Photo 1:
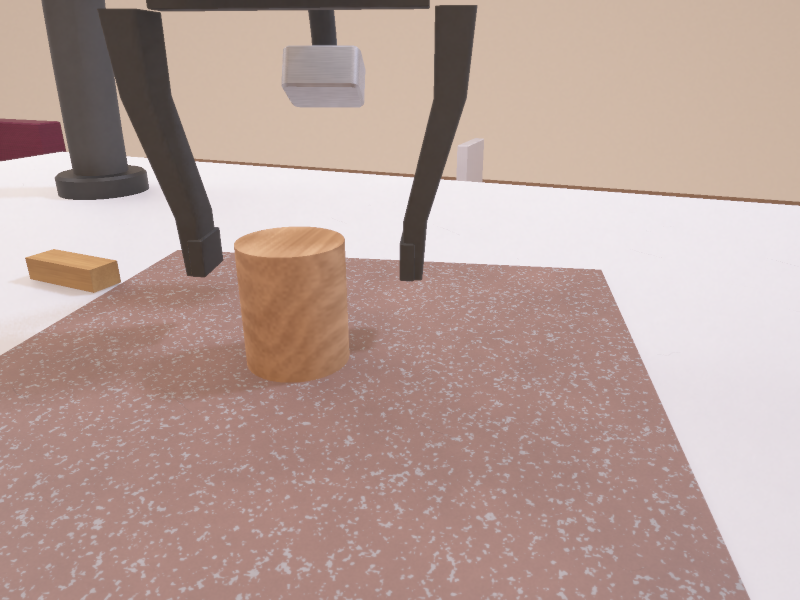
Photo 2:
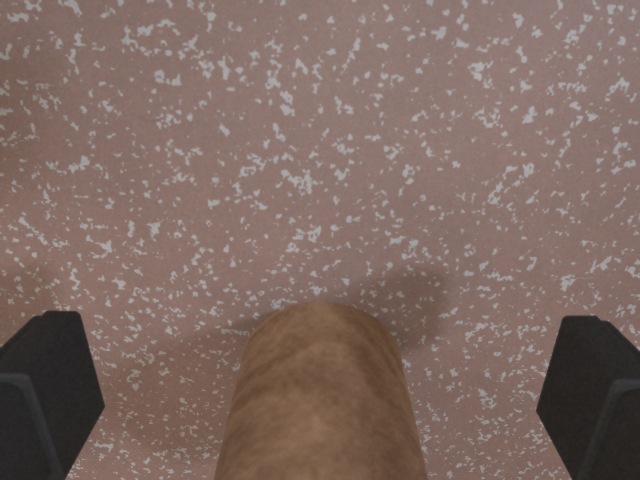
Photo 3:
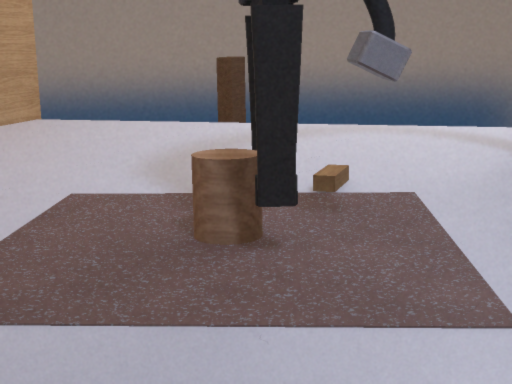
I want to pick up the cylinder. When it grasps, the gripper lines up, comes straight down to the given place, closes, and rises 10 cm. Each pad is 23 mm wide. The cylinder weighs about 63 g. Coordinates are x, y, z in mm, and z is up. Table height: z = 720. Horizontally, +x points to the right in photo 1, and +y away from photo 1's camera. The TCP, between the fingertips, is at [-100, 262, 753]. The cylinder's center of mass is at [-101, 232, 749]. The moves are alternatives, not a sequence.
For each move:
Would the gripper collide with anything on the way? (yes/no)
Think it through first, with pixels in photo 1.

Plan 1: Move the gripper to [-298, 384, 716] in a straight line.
Path of the gripper's tip: [307, 270] to [58, 264]
Height above the table: 33 mm to -4 mm
After 118 mm, a finger hits the block at [80, 268].
Answer: yes

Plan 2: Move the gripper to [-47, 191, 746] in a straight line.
Path of the gripper's tip: [307, 270] to [415, 346]
Height above the table: 33 mm to 26 mm
After 37 mm, a finger hits the cylinder at [242, 297].
Answer: yes
